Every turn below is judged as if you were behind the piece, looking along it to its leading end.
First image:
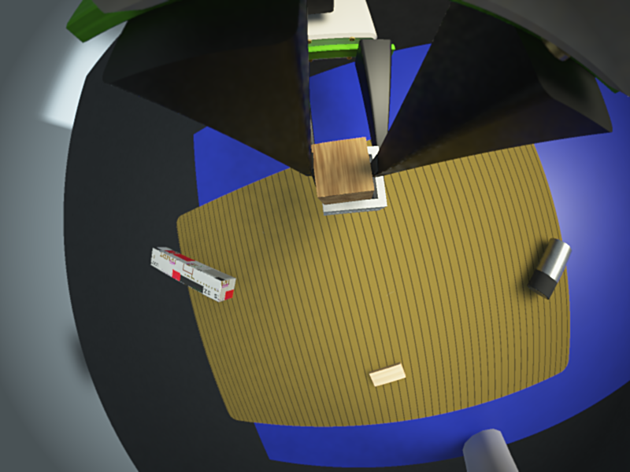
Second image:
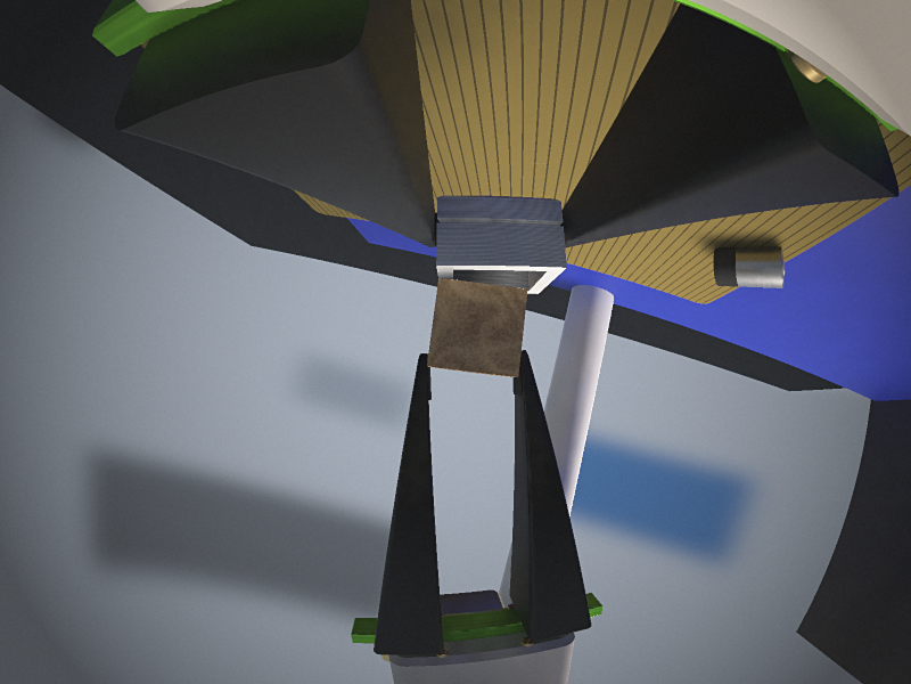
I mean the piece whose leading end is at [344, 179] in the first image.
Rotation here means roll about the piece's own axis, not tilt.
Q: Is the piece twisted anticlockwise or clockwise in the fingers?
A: anticlockwise

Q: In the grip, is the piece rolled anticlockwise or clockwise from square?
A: anticlockwise
